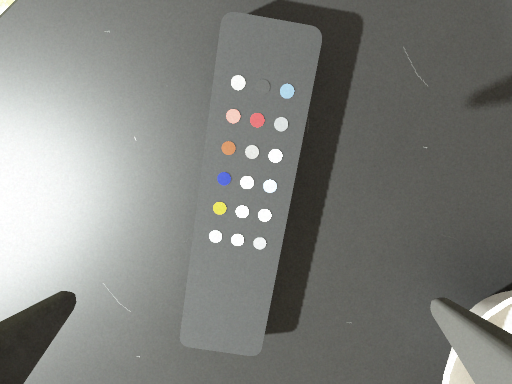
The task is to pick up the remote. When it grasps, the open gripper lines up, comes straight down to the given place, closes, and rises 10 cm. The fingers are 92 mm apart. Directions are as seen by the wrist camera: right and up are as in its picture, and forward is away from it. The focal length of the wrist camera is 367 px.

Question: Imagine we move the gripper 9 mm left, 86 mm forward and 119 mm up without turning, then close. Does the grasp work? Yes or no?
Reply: No
